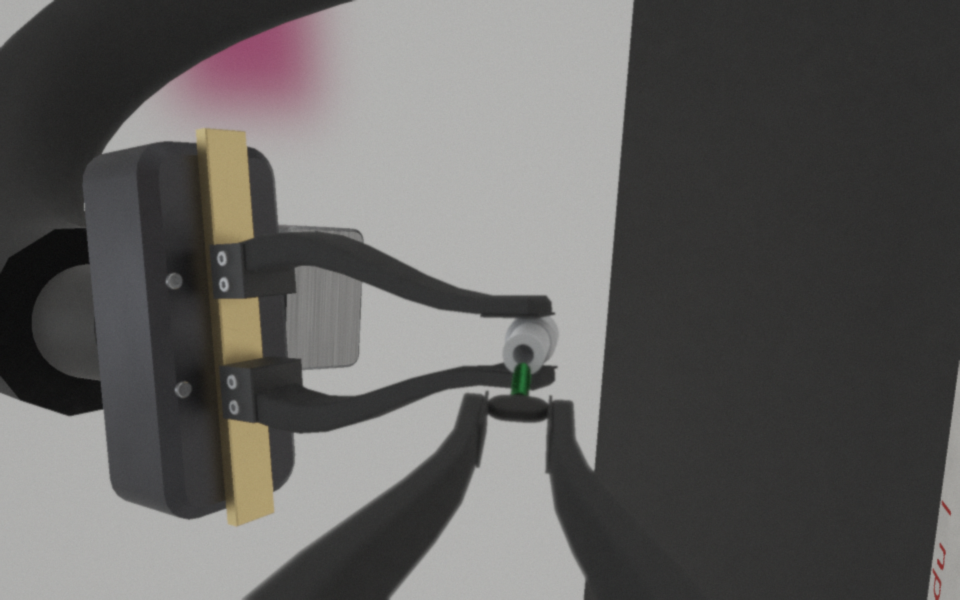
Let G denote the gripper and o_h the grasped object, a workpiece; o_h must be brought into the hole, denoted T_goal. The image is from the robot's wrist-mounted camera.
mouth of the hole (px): [523, 354]
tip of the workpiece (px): [522, 370]
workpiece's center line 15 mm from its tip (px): [519, 395]
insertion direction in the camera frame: [0.17, -0.15, 0.97]
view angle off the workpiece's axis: 20°
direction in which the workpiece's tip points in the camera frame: [0.09, -0.25, 0.96]
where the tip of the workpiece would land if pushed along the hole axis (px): [522, 370]

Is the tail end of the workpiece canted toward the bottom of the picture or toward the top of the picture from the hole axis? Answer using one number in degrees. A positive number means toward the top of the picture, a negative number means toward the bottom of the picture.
-6

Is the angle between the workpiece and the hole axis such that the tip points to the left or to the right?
left

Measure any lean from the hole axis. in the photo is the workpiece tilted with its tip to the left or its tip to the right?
left

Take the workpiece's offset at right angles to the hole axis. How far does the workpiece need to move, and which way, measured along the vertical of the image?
3.6 mm toward the top

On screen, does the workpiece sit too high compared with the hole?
No
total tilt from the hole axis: 7°
